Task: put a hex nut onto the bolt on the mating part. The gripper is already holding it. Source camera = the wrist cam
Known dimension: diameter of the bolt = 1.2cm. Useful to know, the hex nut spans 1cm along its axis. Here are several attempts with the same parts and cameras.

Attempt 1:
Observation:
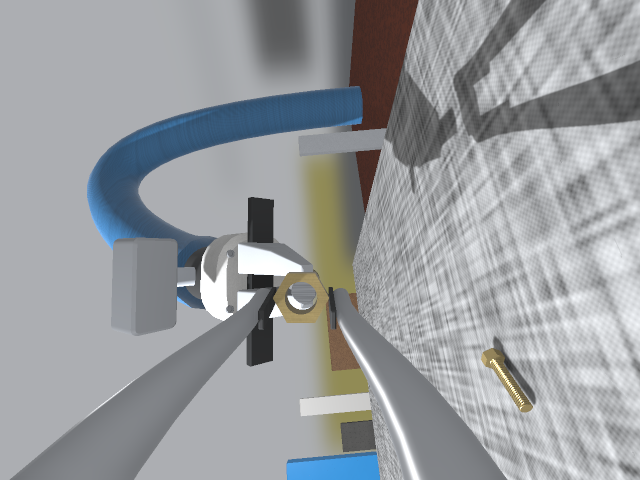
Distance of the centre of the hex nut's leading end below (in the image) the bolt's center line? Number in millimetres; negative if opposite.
0.0

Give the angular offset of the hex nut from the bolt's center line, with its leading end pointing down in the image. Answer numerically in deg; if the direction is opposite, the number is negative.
0

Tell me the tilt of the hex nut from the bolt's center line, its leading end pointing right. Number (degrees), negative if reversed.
0

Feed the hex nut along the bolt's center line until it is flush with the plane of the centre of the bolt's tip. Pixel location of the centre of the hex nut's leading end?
x=303, y=291

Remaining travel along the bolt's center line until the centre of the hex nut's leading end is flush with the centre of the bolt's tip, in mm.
Can't tell exactly when looking along the axis: roughly 8 to 23 mm. A look from the side would help.

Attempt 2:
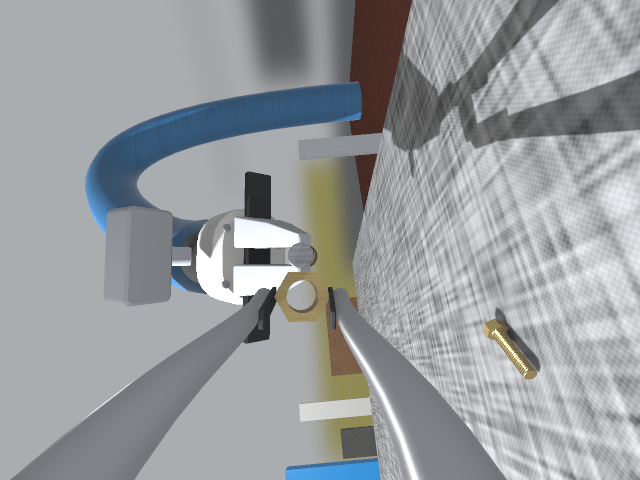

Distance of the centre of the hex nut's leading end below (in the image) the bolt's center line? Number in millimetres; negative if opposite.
+16.7

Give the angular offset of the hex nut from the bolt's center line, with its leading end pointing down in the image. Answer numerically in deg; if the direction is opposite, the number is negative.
+2

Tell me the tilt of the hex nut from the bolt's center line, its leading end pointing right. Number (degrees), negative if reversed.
-8

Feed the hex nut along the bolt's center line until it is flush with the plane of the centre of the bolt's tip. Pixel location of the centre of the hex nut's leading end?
x=301, y=293

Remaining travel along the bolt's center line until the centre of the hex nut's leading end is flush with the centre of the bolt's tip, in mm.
Can't tell exactly when looking along the axis: roughly 3 to 18 mm. A look from the side would help.

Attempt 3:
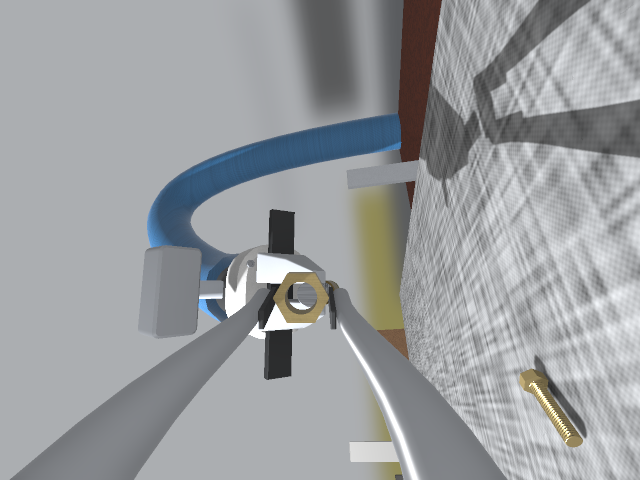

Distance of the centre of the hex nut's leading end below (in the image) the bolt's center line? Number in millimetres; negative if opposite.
+0.1

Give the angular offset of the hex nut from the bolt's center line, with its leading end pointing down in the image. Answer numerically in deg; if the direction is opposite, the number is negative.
-6

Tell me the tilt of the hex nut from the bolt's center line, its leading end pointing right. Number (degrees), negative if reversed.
-9

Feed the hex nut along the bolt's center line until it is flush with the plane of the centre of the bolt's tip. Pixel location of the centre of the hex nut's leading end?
x=306, y=294

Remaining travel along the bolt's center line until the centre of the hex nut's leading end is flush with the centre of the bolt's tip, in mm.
Can't tell exactly when looking along the axis: roughly 4 to 19 mm. A look from the side would help.

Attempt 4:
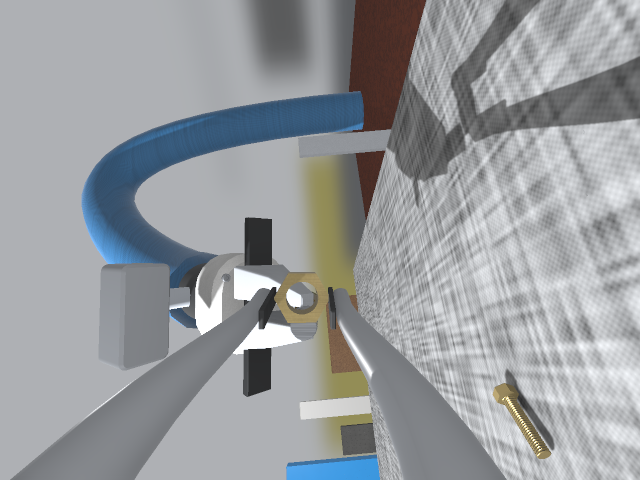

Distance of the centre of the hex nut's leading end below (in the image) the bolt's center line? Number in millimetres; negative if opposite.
-13.9

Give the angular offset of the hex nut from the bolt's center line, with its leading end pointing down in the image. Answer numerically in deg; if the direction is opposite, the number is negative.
0

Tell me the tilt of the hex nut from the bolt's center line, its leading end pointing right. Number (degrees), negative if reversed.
-5

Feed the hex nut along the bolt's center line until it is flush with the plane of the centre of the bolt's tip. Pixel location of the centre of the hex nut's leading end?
x=301, y=294

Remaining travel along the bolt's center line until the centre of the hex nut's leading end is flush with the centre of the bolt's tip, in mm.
Can't tell exactly when looking along the axis: roughly 0 to 13 mm. A look from the side would help.

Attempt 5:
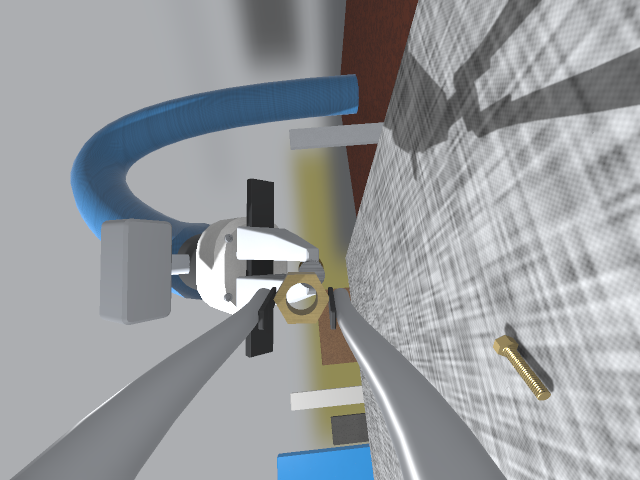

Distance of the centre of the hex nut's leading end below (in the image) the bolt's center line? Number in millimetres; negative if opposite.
+8.2

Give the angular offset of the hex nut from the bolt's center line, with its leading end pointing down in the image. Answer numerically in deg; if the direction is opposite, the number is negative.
-1

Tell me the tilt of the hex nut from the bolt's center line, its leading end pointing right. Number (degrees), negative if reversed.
-3

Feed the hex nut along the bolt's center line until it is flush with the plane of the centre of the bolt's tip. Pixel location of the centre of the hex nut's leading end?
x=301, y=294

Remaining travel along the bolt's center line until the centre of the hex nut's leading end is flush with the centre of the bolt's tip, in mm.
Can't tell exactly when looking along the axis: roughly 0 to 12 mm. A look from the side would help.

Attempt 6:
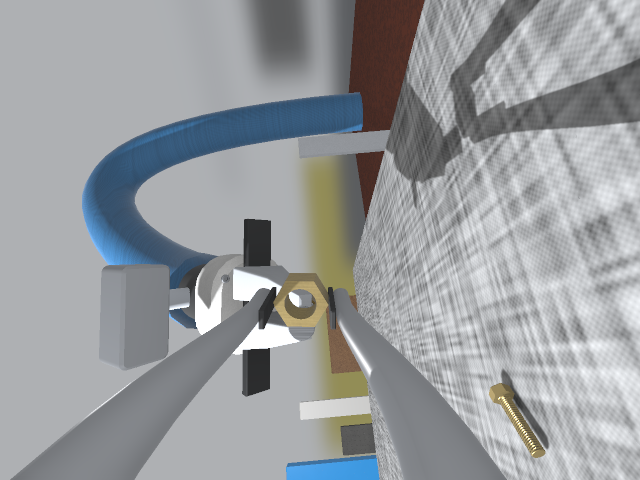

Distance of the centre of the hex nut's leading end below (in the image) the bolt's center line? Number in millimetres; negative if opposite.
-14.7

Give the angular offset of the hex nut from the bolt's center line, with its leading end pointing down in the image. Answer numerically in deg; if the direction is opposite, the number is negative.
-15

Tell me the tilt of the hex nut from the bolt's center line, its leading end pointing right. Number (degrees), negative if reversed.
+4

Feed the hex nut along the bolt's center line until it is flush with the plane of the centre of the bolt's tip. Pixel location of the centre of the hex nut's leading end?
x=303, y=293

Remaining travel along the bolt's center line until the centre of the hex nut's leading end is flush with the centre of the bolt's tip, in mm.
Can't tell exactly when looking along the axis: roughly 0 to 15 mm. A look from the side would help.

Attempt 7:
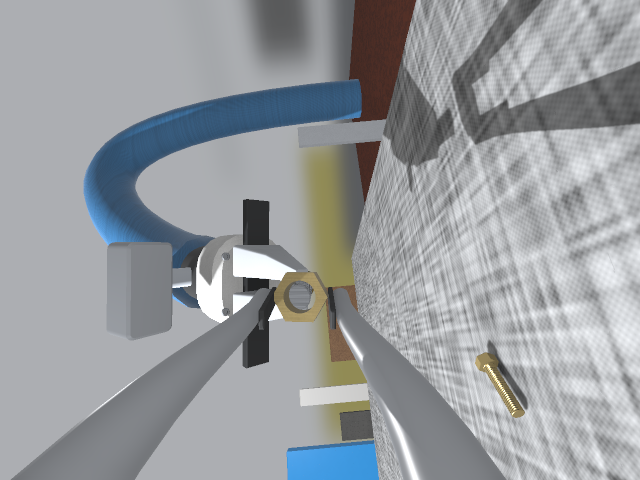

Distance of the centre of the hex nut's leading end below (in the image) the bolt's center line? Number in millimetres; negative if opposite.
-3.3

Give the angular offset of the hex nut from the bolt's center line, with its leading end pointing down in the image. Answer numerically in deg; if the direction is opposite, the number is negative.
+4

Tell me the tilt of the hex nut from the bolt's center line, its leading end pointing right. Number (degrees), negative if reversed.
+7

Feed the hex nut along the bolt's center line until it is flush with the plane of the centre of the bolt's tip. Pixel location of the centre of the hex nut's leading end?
x=304, y=290

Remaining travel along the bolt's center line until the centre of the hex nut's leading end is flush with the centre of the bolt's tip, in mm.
Can't tell exactly when looking along the axis: roughly 7 to 23 mm. A look from the side would help.

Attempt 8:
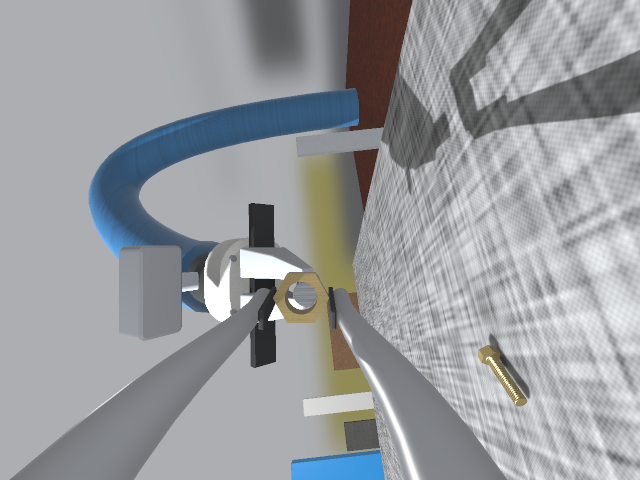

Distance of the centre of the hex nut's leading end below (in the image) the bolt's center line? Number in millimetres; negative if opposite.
-2.2

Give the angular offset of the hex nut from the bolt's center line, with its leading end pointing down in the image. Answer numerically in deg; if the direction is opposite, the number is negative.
0

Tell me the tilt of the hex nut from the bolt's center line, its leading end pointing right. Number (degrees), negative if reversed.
0

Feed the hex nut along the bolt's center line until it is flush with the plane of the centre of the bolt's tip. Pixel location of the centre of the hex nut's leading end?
x=304, y=289

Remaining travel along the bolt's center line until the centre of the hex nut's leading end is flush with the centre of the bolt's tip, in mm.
Can't tell exactly when looking along the axis: roughly 13 to 29 mm. A look from the side would help.
